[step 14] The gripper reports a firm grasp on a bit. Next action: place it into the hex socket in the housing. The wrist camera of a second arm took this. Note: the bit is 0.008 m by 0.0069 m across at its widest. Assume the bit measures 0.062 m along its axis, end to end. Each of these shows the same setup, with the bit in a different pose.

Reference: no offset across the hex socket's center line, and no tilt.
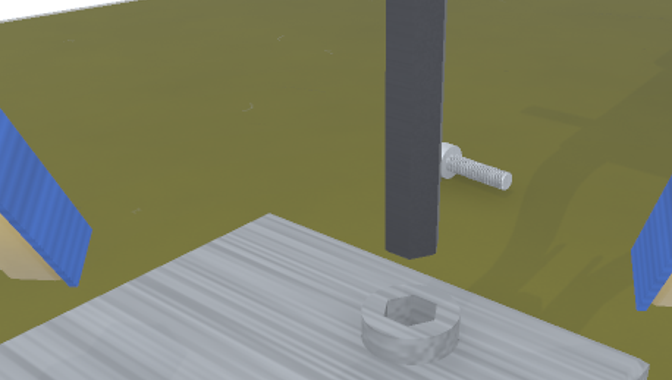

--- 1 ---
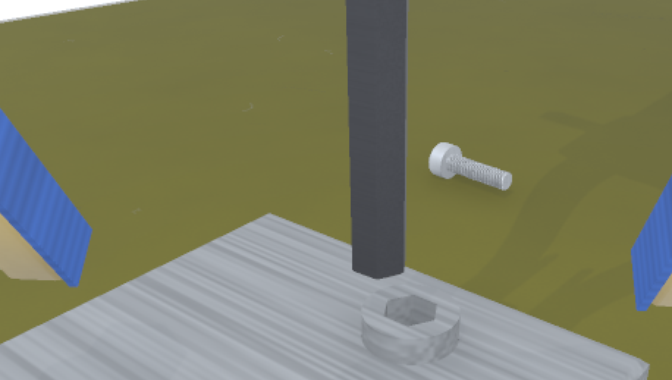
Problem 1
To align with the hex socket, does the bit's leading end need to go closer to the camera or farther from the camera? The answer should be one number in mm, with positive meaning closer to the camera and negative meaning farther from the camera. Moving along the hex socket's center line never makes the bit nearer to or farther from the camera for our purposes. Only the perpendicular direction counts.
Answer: -2

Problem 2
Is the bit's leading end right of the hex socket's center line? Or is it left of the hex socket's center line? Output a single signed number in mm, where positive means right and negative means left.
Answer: -4

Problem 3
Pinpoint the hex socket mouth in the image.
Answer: x=410, y=310

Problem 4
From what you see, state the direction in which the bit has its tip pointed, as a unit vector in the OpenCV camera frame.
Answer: [0.00, 0.89, 0.45]

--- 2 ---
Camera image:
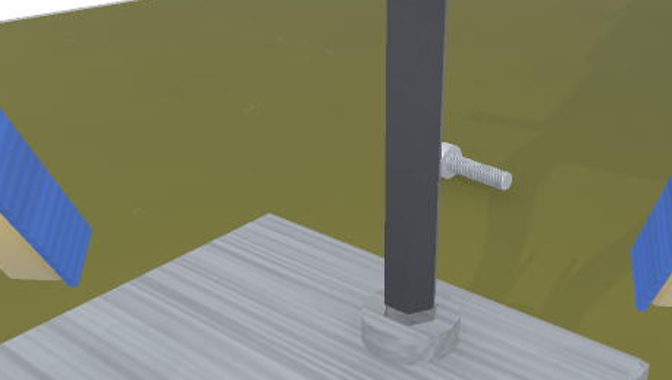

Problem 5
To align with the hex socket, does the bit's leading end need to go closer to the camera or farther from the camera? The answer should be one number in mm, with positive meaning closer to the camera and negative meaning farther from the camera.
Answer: 0

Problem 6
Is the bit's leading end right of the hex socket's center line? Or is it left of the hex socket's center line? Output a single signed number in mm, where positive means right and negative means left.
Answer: 0

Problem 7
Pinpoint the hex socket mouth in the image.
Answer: x=410, y=310

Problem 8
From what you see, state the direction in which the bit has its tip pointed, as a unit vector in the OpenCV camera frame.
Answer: [-0.01, 0.89, 0.45]

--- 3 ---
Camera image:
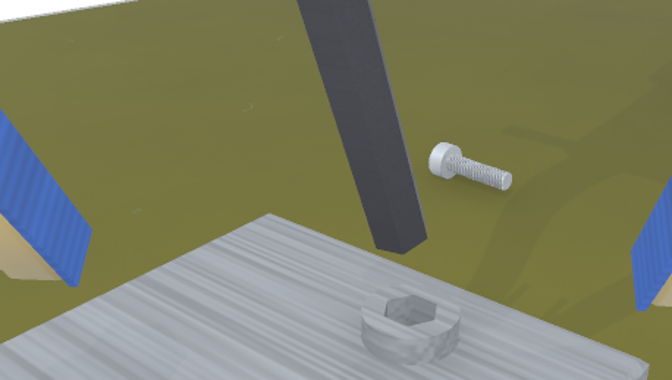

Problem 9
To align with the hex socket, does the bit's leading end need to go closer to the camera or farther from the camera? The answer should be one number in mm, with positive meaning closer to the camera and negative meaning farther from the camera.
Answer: -2

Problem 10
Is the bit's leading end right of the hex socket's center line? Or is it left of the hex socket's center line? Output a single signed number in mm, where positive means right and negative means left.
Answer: -1

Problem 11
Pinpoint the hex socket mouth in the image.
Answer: x=410, y=310

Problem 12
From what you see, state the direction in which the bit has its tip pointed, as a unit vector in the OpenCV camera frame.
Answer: [0.21, 0.69, 0.69]

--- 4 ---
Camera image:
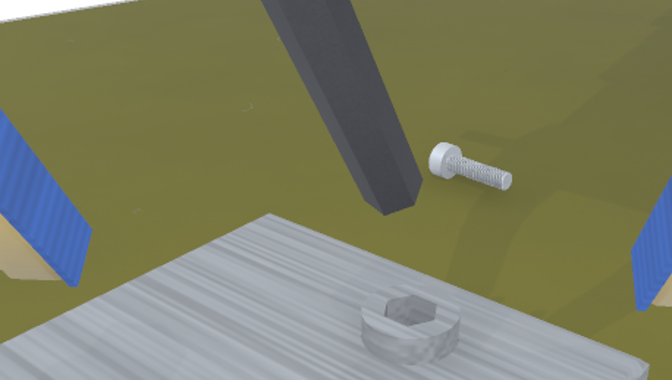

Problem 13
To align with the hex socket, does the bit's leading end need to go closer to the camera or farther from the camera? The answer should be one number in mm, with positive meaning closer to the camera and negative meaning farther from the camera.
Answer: -3

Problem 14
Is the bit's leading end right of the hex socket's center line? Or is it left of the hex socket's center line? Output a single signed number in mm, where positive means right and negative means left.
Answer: -2

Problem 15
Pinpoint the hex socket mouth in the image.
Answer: x=410, y=310

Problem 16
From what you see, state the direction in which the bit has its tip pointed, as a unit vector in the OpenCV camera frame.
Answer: [0.28, 0.56, 0.78]
